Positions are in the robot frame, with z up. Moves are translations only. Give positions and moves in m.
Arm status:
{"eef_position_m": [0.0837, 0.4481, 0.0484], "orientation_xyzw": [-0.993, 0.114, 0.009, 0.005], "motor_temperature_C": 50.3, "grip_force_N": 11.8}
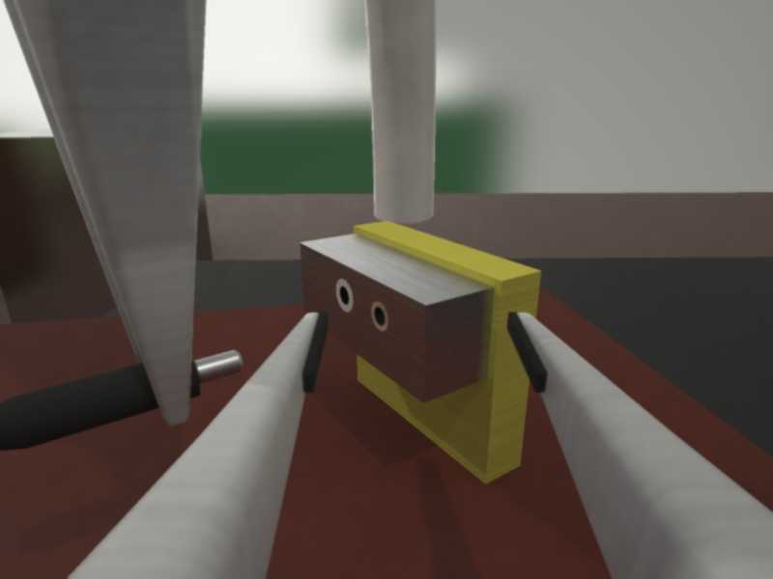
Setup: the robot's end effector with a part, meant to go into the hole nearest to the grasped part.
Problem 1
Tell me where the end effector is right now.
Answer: [0.0837, 0.4481, 0.0484]
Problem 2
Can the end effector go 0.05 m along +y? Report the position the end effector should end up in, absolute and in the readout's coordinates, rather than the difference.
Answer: [0.0837, 0.4981, 0.0484]
